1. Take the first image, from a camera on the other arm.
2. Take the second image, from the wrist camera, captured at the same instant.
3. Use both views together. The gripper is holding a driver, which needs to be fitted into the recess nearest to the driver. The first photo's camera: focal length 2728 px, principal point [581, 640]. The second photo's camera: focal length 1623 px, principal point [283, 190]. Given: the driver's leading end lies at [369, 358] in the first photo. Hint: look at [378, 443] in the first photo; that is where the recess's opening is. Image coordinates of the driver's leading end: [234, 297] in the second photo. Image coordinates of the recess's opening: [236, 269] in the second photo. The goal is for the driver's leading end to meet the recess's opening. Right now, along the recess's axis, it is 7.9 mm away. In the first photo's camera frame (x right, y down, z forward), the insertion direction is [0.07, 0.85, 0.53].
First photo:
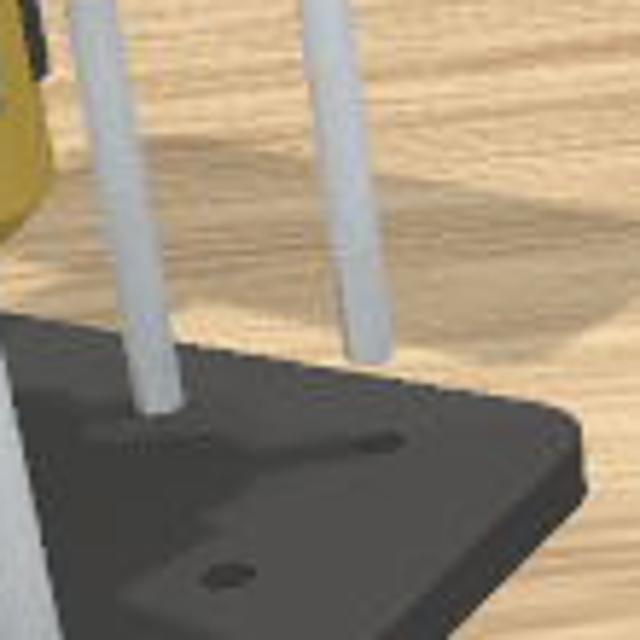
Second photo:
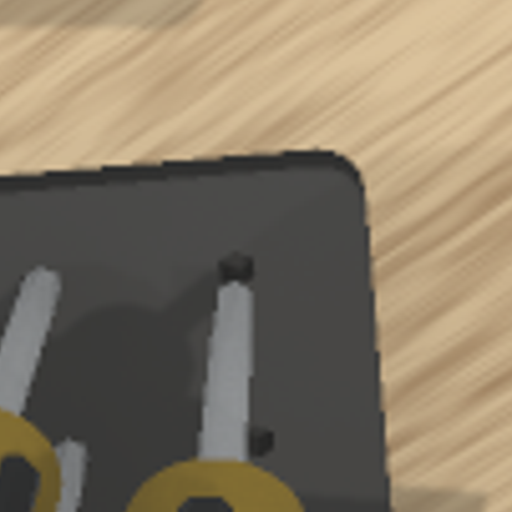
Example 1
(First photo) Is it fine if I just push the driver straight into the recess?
No. Turn the driver 10° counterclockwise, as seen from its rear end. Then push it straight in.
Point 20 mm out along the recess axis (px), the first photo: [350, 224]
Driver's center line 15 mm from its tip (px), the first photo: [347, 189]
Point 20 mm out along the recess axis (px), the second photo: [230, 349]
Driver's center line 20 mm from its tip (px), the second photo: [227, 385]
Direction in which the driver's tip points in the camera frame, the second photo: [0.01, -0.37, 0.93]
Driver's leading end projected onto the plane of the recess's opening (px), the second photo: [237, 267]
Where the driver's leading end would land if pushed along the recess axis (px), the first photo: [380, 442]
